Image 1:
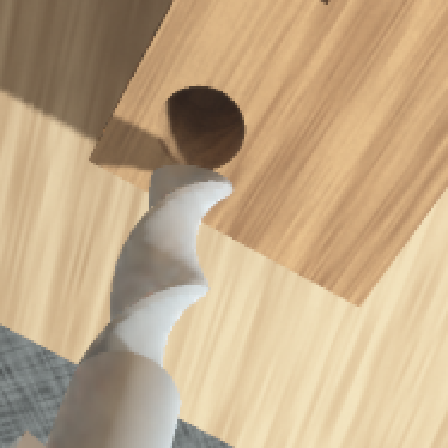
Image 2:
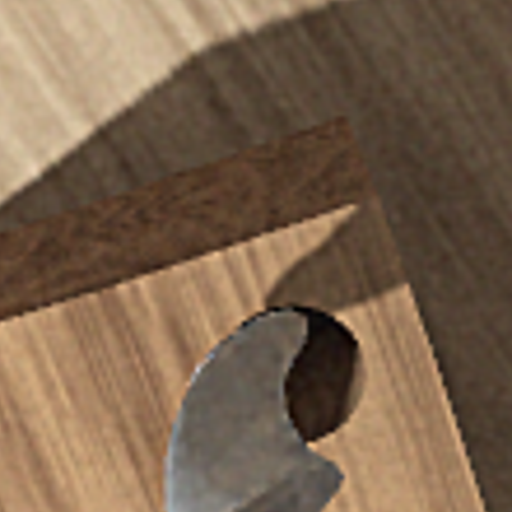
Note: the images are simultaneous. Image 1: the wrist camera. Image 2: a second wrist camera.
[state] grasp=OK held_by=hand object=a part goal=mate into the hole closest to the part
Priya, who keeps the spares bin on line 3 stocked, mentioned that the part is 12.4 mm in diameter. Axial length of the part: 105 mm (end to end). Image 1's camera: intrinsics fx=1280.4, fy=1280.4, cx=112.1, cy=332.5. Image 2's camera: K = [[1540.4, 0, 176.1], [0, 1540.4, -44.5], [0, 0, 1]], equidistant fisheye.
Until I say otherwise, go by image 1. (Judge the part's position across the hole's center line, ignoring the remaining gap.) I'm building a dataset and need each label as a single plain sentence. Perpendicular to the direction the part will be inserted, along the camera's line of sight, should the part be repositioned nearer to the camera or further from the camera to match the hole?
It should be repositioned nearer to the camera.
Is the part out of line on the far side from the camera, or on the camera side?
On the far side from the camera, 5.7 mm.
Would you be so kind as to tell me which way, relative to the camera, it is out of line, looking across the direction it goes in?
Away from the camera
